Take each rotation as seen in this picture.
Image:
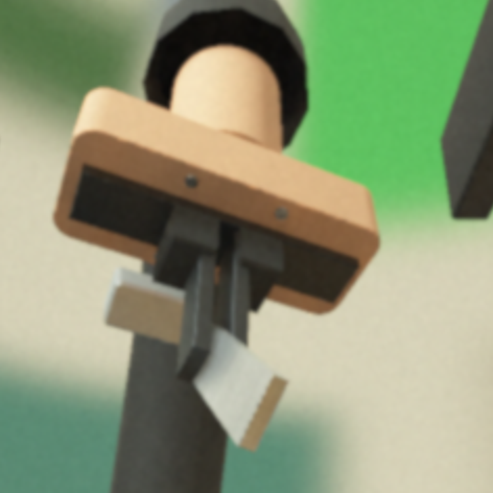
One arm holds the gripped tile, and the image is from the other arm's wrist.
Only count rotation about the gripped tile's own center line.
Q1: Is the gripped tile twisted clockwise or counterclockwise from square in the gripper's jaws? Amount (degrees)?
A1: 8.2 degrees clockwise
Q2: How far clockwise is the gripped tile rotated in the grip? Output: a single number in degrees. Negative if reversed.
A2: +8.2
